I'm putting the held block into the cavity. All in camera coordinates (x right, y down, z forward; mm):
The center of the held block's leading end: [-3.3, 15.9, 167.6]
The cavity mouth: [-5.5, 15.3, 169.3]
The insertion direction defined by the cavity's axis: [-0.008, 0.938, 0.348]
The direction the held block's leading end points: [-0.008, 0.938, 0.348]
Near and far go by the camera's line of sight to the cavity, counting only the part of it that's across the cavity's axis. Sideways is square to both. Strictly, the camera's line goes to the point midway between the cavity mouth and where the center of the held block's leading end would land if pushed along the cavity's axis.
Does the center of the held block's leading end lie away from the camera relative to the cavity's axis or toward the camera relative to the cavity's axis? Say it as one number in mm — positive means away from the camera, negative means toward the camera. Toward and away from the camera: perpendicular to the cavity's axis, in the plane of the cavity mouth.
-1.9

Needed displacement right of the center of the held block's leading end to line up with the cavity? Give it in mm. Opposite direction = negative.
-2.1

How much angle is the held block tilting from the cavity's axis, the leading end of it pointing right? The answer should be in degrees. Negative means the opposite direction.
0.0
